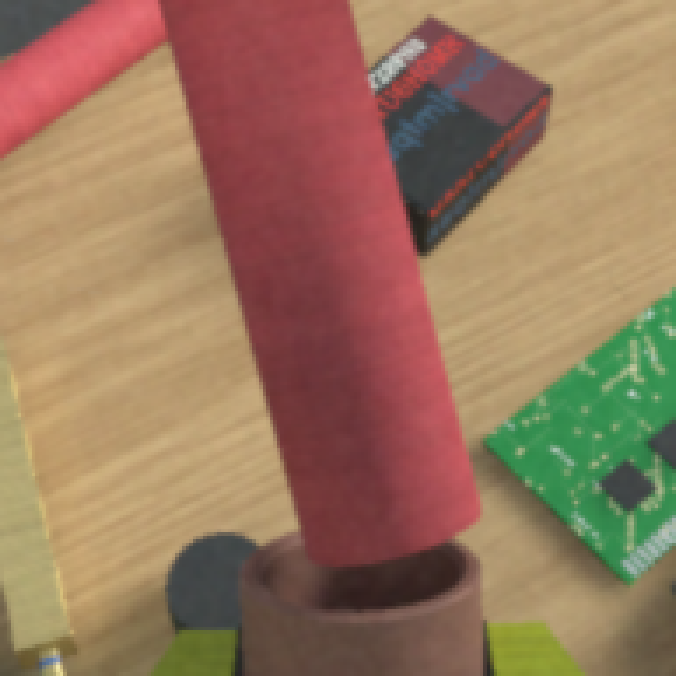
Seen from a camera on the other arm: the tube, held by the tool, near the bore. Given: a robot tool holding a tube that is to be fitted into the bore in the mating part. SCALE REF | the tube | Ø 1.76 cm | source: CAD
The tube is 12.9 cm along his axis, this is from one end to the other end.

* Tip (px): [394, 531]
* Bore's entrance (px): [360, 565]
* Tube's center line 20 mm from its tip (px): [341, 333]
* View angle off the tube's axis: 75°
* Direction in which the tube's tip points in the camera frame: [0.25, 0.97, 0.06]
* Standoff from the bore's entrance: 4.1 mm
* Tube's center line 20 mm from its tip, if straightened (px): [390, 331]
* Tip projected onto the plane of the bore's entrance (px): [395, 572]
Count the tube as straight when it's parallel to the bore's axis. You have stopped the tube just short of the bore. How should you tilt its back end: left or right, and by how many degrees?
Right, 13°
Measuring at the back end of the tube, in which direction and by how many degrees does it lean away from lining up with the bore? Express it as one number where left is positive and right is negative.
+13°
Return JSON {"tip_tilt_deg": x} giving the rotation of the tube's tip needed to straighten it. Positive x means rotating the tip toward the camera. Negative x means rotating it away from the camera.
{"tip_tilt_deg": -7}
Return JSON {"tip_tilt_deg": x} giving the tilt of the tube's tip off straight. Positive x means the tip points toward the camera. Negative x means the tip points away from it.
{"tip_tilt_deg": 7}
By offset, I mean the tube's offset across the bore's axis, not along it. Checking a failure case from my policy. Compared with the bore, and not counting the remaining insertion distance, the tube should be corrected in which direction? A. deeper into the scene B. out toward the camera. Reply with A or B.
A
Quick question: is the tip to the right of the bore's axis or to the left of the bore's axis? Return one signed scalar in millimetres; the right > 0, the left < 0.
3.4
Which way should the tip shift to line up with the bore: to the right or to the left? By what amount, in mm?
3.4 mm left
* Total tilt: 15°
